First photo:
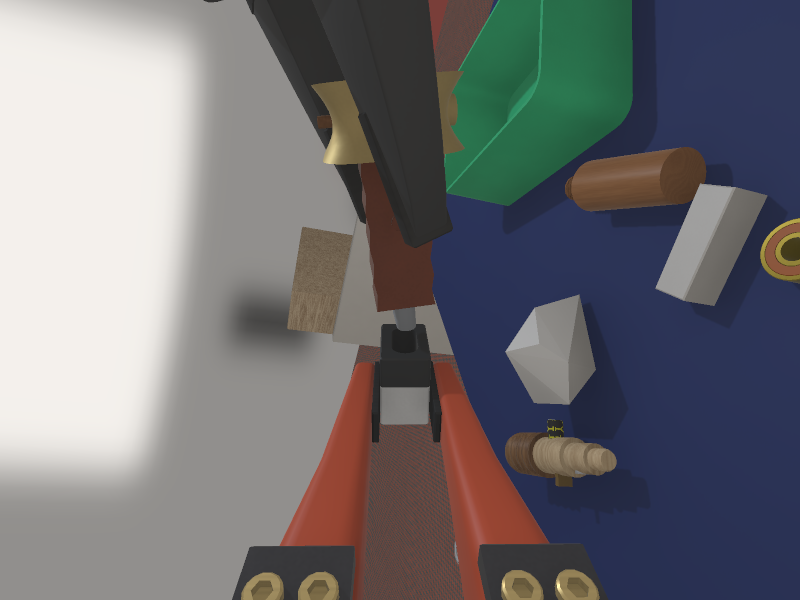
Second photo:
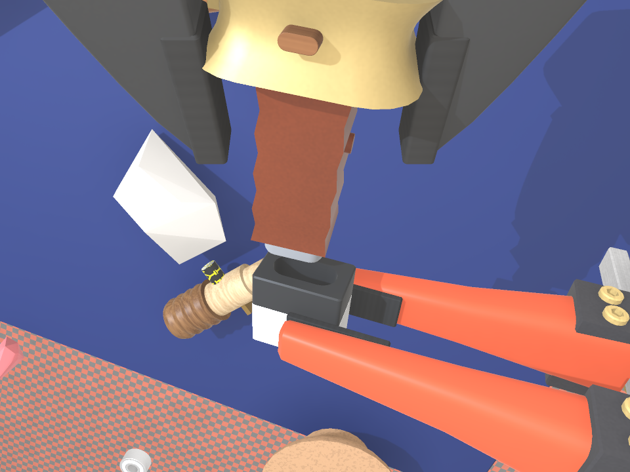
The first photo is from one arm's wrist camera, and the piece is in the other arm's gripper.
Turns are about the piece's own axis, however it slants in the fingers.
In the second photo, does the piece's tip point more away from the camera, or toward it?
away
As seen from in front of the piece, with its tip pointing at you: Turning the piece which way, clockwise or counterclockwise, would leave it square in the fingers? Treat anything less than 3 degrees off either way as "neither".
clockwise
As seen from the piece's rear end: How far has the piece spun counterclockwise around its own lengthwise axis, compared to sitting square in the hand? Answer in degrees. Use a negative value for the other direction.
-12.4
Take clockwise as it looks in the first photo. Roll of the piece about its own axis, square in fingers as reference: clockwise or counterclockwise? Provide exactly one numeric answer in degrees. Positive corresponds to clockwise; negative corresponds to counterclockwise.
+12.4
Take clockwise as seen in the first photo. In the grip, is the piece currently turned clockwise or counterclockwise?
clockwise
